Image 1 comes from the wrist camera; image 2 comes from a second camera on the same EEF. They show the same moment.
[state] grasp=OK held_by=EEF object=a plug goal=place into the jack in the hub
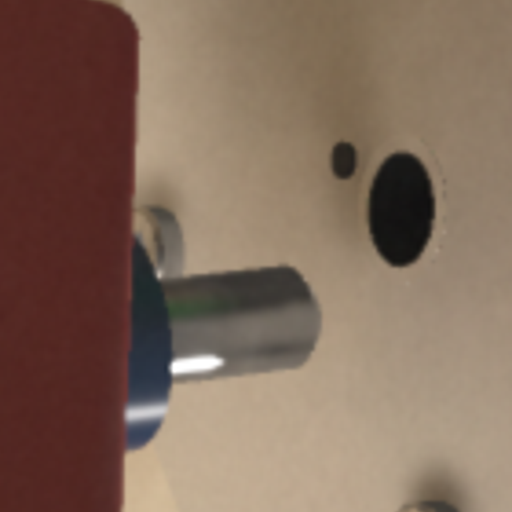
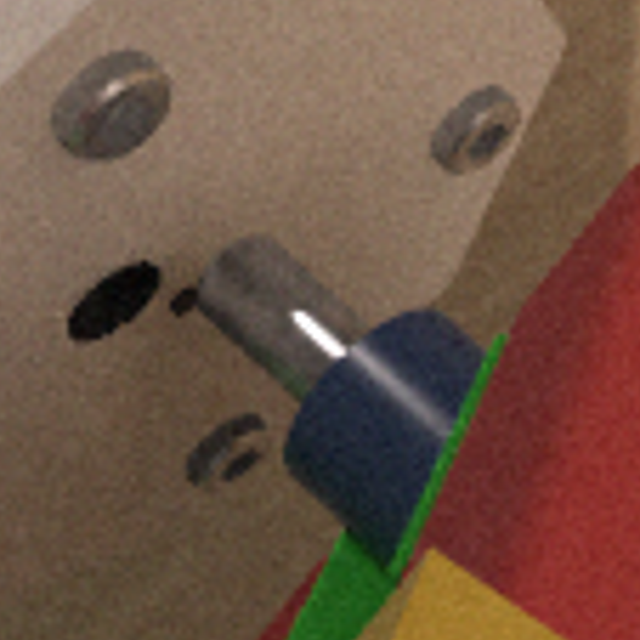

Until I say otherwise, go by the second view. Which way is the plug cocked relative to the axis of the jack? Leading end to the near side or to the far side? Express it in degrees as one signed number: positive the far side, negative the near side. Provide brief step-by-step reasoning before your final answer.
Leading end at (227, 267)
10 mm back along its center line: (356, 384)
If it were straight, that would be at (348, 398)
The difference has a component of 4.7 px to the near side
At about 7.02 px/mm, that's 4.7 / 7.02 = 0.7 mm
Its tail end leans asin(0.7 / 10) = 4° that way, so its leading end points to the far side
Answer: 4
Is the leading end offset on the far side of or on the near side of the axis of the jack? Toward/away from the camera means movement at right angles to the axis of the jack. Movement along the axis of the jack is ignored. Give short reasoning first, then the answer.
The second view: leading end at (227, 267), jack at (114, 301)
The first view: leading end at (302, 315), jack at (401, 209)
Let g be the gap along the axis, d the offset away from the second view's camera, and s the offset to the right in the second view
s ≈ 5.7 mm
In the second view it looks 2.3 mm out along the axis: 0.9 g + 0.44 d - 0.01 s = 2.3
In the first view it looks 5.7 mm across the axis (down is positive): -0.82 d + 0.57 s = 5.7
Solving: g = 4.1 mm, d = -3.0 mm
Answer: near side
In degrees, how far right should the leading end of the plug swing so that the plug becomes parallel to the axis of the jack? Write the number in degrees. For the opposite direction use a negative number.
5
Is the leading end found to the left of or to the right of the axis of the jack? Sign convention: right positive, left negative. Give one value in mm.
5.7
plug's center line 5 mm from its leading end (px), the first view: (220, 325)
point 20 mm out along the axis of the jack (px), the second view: (352, 562)
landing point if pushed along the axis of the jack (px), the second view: (178, 214)
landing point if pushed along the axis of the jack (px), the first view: (366, 315)
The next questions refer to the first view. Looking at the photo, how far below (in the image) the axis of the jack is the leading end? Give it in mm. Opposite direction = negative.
5.6
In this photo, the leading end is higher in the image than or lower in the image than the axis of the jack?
lower
